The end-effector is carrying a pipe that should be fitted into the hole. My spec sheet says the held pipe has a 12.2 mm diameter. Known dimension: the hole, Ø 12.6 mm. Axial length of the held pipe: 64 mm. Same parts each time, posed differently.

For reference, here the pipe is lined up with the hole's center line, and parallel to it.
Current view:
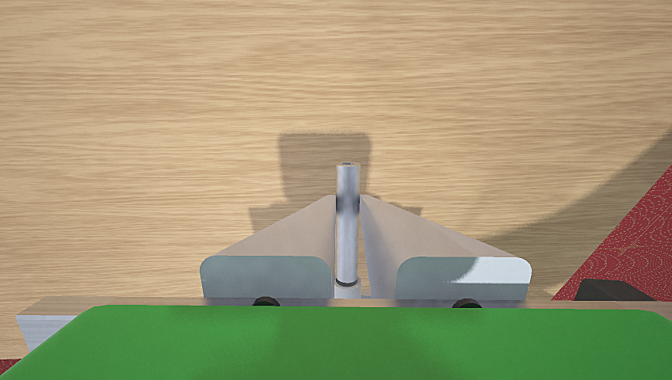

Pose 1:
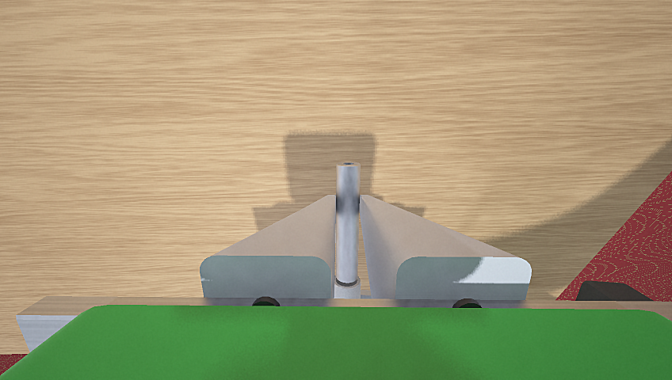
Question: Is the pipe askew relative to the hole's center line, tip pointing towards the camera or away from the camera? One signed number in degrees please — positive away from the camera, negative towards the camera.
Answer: 0
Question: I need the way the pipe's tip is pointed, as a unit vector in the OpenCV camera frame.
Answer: [0.00, 0.96, 0.28]
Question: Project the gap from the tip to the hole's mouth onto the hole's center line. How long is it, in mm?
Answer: 3 mm

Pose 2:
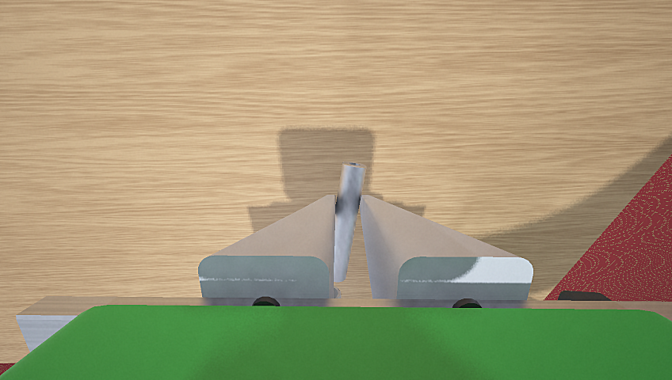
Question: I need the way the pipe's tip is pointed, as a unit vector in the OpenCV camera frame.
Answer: [-0.15, 0.95, 0.28]
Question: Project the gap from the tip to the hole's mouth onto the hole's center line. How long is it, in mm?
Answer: 11 mm

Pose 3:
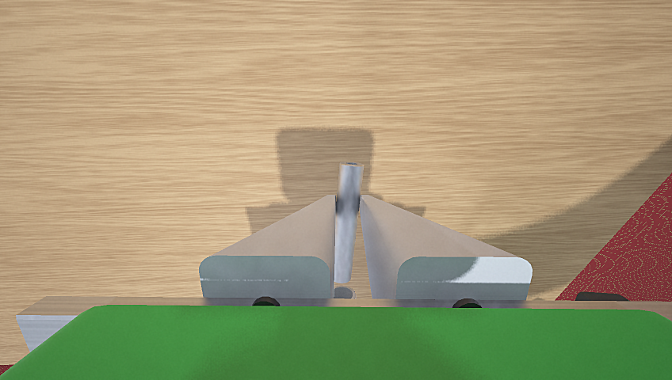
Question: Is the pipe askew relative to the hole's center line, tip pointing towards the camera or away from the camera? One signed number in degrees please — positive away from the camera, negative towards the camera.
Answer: -1
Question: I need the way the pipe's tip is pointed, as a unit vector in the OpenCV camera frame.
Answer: [-0.08, 0.96, 0.27]
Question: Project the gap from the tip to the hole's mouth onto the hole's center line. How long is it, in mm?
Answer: 10 mm

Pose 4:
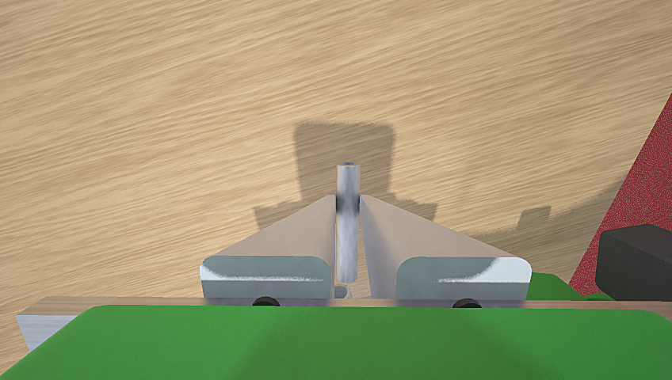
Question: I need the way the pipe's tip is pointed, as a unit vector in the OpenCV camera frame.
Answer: [0.00, 0.96, 0.28]
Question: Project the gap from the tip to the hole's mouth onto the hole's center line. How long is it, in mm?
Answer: 2 mm

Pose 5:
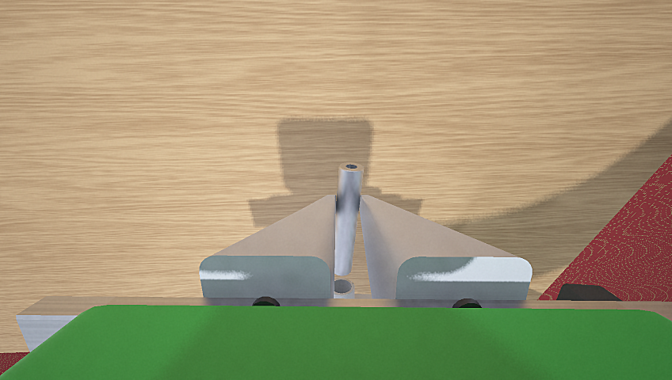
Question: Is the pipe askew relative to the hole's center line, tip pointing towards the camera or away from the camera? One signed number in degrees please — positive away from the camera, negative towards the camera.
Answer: 8
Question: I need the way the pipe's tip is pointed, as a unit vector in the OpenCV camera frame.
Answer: [-0.07, 0.89, 0.44]
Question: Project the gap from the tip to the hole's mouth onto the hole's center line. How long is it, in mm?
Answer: 13 mm

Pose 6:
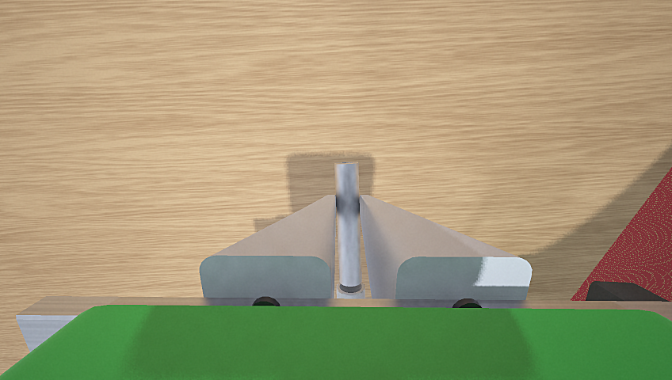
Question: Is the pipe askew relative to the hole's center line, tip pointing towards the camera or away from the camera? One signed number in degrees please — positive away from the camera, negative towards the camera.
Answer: -3
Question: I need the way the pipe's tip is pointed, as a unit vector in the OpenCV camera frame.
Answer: [0.04, 0.98, 0.17]
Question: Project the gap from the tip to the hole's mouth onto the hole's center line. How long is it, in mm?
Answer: 6 mm

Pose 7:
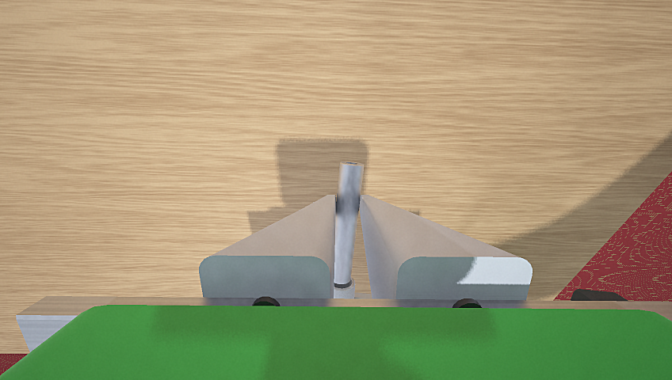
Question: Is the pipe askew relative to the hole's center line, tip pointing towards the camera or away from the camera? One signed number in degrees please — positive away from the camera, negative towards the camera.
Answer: -2
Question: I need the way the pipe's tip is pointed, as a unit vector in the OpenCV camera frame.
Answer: [-0.09, 0.97, 0.24]
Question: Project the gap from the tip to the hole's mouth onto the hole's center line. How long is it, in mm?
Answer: 3 mm
